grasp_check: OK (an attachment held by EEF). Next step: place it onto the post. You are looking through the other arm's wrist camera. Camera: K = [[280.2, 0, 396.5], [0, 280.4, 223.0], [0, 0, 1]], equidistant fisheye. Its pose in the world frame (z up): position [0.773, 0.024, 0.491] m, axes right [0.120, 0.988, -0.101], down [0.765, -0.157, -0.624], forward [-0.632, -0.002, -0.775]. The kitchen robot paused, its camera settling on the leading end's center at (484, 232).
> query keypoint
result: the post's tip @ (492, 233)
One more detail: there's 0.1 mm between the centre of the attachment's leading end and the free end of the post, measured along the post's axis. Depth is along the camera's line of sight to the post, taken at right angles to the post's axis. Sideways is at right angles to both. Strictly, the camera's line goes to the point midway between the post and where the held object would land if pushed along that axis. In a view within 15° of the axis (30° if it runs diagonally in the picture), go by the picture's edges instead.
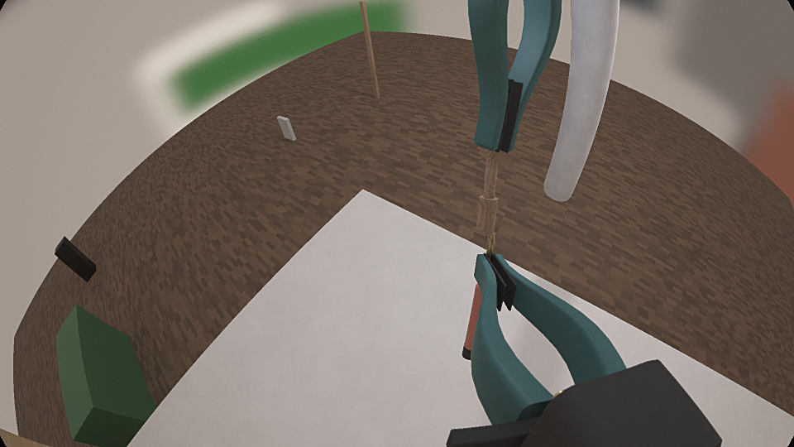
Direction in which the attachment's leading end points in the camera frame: [-0.03, 0.95, 0.30]
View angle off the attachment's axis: 72°
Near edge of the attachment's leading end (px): (484, 235)
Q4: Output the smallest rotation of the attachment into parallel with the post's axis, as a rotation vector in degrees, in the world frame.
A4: [0, 0, 0]
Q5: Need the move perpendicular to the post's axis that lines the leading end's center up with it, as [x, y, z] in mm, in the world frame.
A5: [1.1, 5.3, -0.4]
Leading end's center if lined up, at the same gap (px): (492, 233)
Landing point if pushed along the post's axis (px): (484, 232)
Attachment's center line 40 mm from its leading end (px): (491, 168)
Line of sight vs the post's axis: 72°
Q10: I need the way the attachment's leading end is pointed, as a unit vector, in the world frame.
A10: [0.54, -0.18, -0.83]
